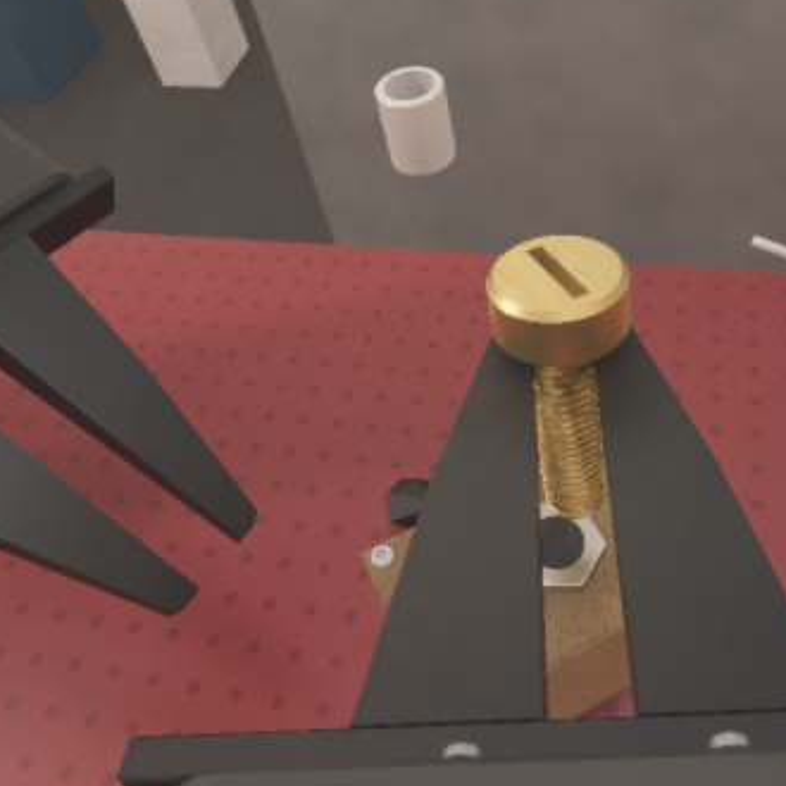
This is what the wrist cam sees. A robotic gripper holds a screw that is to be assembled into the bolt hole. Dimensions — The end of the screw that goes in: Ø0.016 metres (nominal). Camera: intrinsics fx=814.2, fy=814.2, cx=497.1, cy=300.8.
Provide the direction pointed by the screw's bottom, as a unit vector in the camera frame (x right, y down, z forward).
[0.11, 0.79, 0.60]

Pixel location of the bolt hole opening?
(556, 541)

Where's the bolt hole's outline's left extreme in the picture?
(527, 543)

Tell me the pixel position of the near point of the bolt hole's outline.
(558, 569)

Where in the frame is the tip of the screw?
(574, 496)

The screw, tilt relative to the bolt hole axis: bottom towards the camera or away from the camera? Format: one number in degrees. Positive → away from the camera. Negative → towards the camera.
-10

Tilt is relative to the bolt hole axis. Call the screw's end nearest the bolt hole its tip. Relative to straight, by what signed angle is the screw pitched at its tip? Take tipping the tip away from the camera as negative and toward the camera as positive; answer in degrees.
+10°

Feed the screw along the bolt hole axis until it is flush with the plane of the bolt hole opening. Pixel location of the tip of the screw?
(577, 541)

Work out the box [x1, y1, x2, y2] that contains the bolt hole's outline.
[527, 515, 584, 569]

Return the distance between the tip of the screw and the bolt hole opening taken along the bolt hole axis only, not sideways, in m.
0.0264 m

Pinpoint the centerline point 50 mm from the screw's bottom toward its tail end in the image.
(563, 354)

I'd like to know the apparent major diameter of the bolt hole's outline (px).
58 px

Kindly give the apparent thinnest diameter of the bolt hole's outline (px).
54 px
